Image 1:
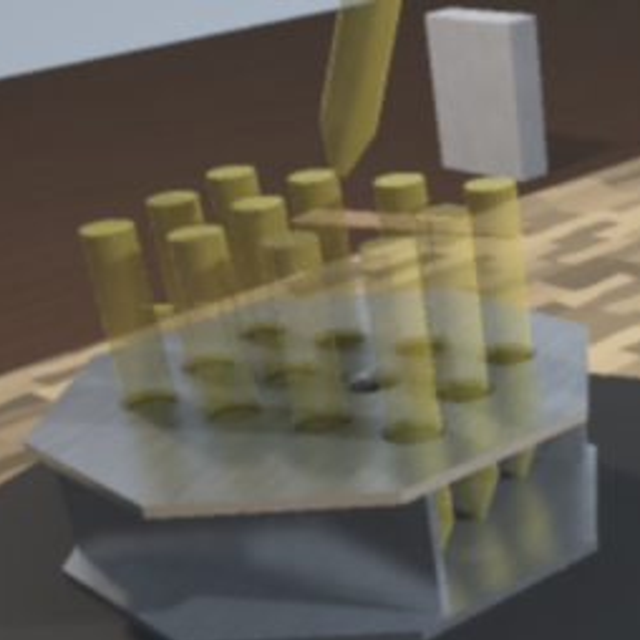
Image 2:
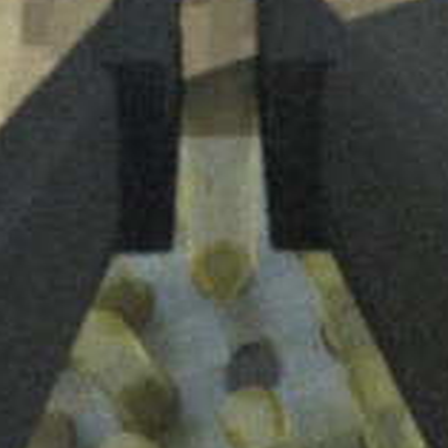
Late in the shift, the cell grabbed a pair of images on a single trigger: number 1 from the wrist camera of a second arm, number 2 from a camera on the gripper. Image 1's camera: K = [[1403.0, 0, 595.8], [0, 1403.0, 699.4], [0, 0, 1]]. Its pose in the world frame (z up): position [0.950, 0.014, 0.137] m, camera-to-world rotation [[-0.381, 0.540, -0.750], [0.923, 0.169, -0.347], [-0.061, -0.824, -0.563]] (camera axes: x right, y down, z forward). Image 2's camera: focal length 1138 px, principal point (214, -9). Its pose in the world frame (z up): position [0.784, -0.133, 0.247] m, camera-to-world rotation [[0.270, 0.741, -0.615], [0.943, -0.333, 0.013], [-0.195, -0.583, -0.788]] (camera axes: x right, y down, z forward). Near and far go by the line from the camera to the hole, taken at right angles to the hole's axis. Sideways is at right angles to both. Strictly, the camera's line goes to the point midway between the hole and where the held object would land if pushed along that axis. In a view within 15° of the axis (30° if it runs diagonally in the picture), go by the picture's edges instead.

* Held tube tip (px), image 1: (338, 175)
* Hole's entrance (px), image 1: (374, 380)
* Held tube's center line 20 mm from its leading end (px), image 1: (358, 68)
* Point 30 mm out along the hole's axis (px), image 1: (352, 241)
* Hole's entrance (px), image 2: (251, 367)
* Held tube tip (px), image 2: (222, 299)
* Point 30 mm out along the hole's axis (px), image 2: (223, 312)
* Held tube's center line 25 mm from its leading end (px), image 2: (221, 191)
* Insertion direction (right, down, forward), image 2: [0.20, 0.58, 0.79]
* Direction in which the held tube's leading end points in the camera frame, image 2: [0.02, 0.81, 0.58]
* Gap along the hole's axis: 43.9 mm
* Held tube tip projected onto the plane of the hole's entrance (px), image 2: (265, 383)
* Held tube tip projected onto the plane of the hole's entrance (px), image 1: (371, 388)
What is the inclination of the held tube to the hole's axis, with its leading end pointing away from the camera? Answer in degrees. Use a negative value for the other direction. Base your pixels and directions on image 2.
-12
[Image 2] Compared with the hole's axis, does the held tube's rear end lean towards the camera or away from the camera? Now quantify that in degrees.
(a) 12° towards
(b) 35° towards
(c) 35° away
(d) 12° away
d
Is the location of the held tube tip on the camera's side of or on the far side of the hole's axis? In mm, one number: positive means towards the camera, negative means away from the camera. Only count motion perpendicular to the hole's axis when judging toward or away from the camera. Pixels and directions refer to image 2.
4.1
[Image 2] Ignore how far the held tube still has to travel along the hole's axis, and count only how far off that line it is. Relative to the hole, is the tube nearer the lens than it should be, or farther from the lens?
Nearer
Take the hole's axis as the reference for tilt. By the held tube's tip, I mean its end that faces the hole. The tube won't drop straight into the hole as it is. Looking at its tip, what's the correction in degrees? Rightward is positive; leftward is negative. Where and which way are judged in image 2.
+17°
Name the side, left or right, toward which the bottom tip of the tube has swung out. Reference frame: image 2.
left
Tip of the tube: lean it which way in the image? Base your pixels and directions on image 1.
Right
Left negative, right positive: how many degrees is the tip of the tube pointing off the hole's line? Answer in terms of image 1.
-20°
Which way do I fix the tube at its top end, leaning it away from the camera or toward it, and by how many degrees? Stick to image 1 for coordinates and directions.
Toward the camera, 4°
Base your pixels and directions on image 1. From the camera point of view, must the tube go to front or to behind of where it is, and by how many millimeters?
To behind, 4.1 mm
